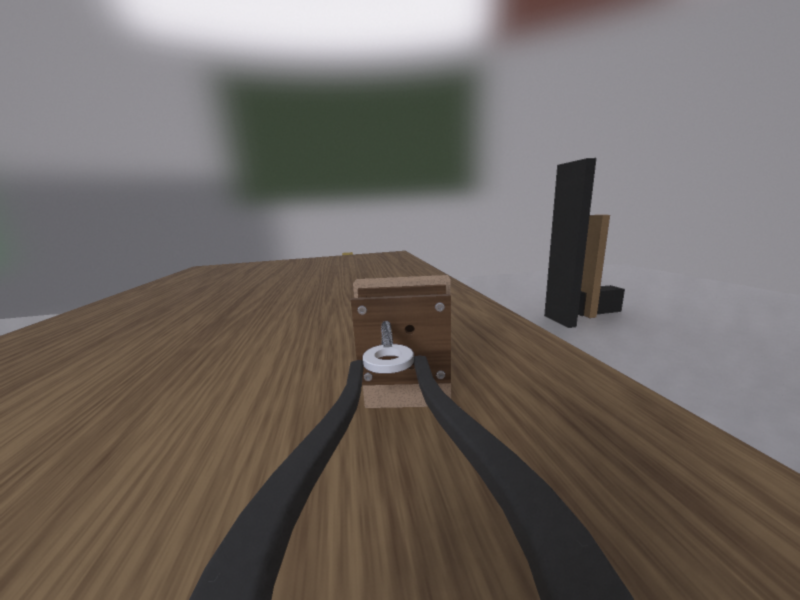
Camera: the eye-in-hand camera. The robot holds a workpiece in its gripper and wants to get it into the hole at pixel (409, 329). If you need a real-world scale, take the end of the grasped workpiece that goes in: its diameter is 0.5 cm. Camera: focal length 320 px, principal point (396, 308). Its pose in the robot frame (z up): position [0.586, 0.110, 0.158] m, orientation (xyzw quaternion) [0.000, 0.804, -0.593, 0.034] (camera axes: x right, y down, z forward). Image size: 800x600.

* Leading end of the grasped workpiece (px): (386, 325)
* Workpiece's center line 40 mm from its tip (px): (388, 360)
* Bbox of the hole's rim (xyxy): [404, 324, 414, 334]
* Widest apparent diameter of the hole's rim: 10 px
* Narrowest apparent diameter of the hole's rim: 9 px
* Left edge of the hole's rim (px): (404, 329)
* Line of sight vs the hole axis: 21°
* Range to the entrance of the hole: 16.4 cm
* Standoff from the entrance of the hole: 5.5 mm
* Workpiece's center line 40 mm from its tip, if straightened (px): (378, 362)
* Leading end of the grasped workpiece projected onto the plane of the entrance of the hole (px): (386, 321)
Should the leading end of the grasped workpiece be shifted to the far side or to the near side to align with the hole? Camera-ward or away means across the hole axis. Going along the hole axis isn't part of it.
Far side
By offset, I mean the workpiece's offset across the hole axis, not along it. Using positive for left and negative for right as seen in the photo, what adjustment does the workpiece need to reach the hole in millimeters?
-12.0 mm
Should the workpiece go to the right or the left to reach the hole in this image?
The right
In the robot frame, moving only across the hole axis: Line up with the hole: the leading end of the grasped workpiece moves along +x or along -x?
-x
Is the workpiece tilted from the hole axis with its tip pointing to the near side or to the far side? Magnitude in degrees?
Far side, 1°
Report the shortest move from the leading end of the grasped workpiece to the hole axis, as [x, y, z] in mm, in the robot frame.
[-11.4, 0.0, -4.8]
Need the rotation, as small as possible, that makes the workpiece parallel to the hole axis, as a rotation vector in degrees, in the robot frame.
[-1, 0, -5]
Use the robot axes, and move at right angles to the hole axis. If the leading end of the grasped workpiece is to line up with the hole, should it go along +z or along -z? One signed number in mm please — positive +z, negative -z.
-4.8
